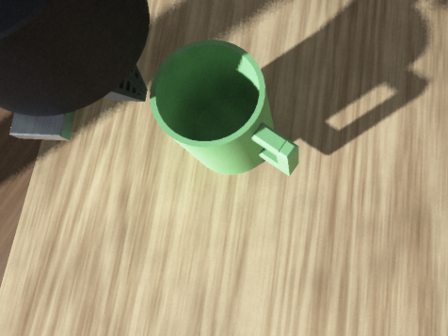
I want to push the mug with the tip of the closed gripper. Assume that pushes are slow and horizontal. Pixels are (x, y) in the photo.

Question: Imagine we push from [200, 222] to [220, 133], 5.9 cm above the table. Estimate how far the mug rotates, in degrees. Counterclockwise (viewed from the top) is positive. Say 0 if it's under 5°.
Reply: 0
